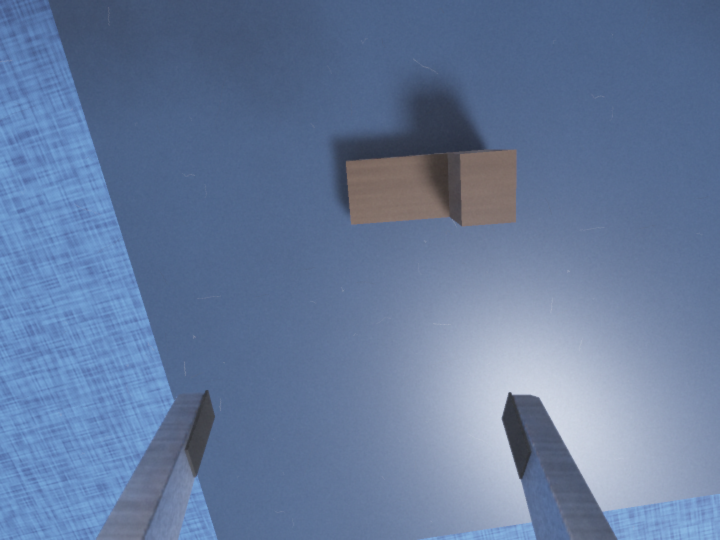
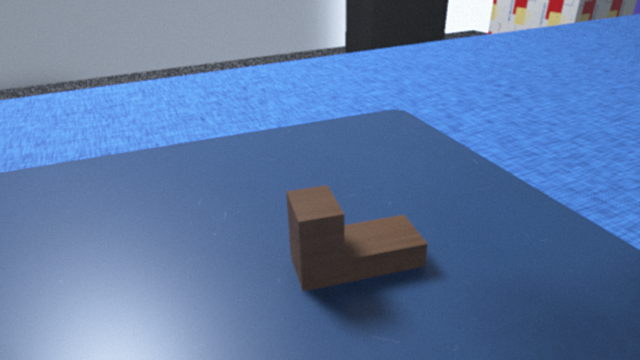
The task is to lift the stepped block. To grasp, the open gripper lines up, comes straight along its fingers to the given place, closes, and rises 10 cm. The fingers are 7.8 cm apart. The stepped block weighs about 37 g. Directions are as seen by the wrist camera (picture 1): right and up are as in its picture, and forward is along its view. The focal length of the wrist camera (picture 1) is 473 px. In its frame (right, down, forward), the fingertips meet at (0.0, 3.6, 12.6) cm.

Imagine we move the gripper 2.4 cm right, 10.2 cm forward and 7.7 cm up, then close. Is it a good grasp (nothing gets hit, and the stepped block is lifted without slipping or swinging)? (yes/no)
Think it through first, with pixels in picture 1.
Open fingertips: (327, 183) and (489, 184)
Their height above the table: 2.5 cm
Way in: a finger hits the stepped block at (499, 218).
Answer: no
